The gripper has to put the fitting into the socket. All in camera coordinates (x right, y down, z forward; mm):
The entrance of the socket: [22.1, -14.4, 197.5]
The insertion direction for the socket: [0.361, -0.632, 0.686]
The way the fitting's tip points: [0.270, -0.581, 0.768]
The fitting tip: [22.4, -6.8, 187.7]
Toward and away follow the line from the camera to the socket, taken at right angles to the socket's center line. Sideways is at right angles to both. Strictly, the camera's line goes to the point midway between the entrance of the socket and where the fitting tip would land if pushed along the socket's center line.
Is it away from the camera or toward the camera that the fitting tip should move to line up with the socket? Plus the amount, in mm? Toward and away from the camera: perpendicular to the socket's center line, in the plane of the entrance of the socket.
away, 2.3 mm

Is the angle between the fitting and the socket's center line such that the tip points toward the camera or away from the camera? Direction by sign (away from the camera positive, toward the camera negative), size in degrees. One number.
7

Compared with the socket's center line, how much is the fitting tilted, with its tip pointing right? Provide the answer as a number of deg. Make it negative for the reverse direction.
-4

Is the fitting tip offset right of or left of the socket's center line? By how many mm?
right, 4.3 mm
